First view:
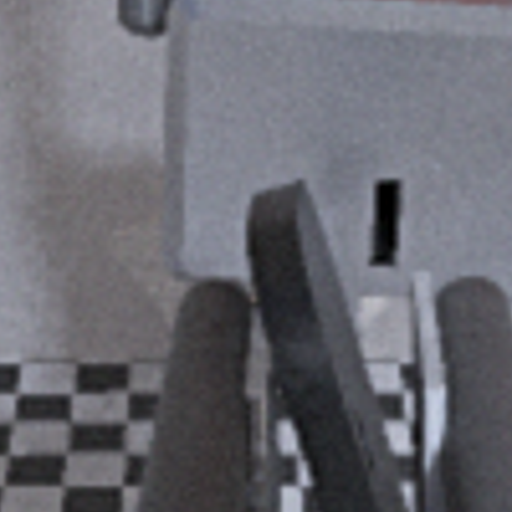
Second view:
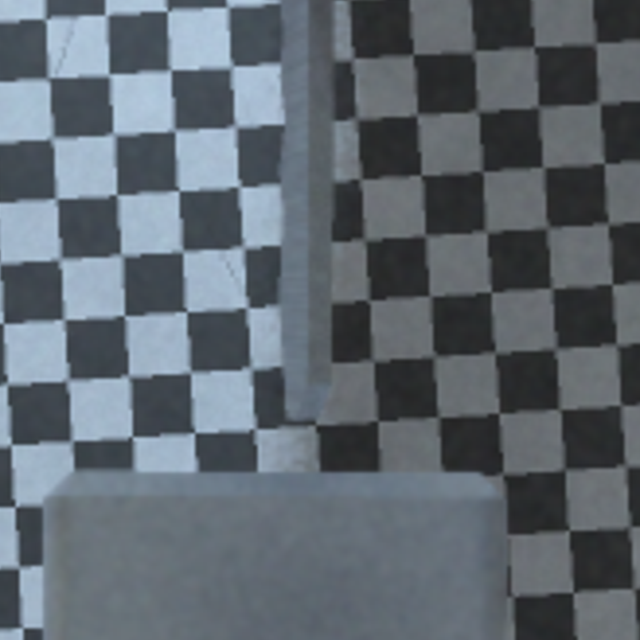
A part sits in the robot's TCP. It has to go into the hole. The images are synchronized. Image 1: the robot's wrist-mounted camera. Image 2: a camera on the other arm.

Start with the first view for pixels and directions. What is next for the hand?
Tilt the part's rear end 12° away from the camera, pivoting on its tip. Twist it 20° clockwise, as seen from its rear end. Shift the part 3.9 mm right. Then push it straight in.
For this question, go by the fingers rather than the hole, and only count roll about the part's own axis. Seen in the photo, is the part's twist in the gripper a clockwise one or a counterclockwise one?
It's a counterclockwise twist.
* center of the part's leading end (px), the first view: [338, 247]
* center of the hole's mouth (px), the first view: [386, 223]
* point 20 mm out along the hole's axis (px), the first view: [387, 330]
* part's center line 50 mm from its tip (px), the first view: [338, 430]
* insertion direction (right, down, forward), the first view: [0.00, -0.44, 0.90]
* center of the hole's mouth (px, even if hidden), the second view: [254, 495]
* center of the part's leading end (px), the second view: [302, 419]
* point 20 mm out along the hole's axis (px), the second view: [255, 248]
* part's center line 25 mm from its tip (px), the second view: [303, 92]
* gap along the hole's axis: 6.1 mm
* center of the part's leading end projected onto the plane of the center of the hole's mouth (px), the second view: [302, 494]
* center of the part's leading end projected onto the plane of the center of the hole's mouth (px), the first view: [339, 217]
